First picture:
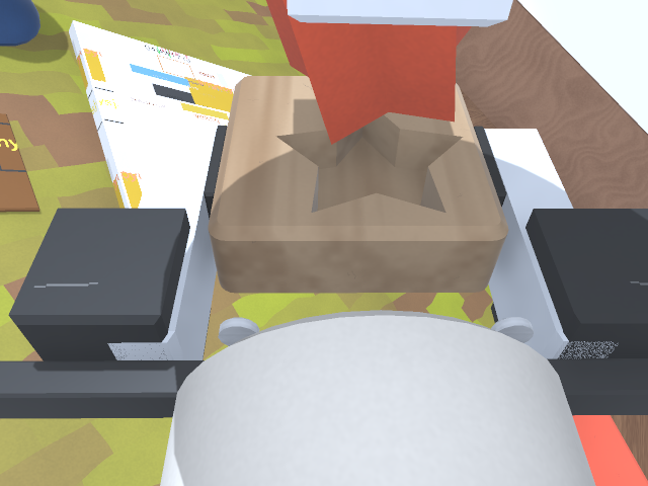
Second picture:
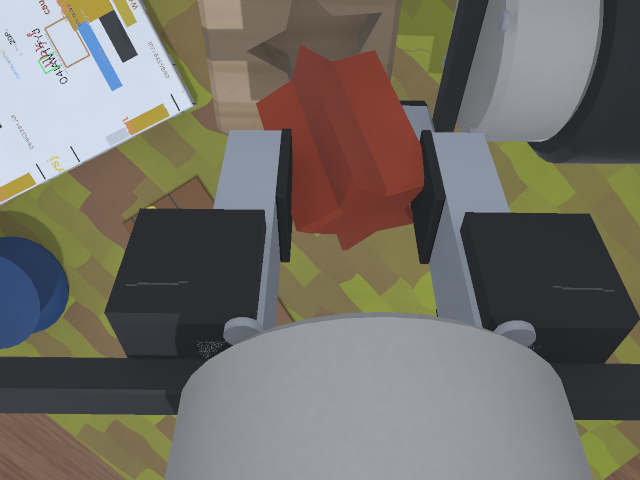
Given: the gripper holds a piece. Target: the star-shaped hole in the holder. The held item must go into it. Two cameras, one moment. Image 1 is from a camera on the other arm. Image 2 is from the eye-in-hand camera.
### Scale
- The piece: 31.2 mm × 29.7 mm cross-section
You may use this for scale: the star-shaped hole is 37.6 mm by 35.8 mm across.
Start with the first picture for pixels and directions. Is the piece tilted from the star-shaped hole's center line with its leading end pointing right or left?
Right
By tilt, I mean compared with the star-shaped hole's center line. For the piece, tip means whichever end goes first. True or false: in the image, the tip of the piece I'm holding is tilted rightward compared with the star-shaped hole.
True
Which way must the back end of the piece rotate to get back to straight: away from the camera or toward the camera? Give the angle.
Away from the camera, 19°
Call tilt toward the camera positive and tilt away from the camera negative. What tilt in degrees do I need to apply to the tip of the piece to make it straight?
+19°
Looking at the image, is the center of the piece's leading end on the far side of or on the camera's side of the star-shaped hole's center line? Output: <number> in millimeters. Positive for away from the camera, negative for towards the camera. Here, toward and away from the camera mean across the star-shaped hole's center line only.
0.1
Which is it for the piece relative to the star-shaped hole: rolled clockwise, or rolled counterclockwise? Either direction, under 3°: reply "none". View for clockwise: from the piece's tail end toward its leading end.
none
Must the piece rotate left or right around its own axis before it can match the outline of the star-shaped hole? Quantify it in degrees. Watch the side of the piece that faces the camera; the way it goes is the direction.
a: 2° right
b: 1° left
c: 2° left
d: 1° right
c
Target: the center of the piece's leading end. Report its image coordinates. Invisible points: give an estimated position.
x=382, y=74
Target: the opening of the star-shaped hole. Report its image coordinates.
x=371, y=155
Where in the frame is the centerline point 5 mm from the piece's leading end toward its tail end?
x=379, y=52
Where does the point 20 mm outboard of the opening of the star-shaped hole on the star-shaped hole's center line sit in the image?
x=381, y=57
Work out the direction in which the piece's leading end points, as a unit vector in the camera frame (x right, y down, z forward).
[0.21, 0.42, 0.89]
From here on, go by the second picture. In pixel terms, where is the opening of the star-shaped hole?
x=318, y=53
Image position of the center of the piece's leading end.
x=318, y=86
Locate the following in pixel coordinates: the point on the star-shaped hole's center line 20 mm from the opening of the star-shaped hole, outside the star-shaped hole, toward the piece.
x=318, y=95
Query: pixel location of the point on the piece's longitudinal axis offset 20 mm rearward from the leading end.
x=343, y=148
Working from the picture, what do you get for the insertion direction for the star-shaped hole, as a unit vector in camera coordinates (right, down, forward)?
[0.00, -0.75, 0.66]
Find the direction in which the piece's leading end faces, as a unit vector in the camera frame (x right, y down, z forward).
[-0.29, -0.85, 0.44]
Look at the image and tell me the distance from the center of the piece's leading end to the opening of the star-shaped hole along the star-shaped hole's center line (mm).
17.0
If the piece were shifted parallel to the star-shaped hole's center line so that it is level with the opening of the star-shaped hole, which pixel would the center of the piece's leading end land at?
x=318, y=51
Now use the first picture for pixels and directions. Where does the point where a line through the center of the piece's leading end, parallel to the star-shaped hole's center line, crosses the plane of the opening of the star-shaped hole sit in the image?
x=374, y=155
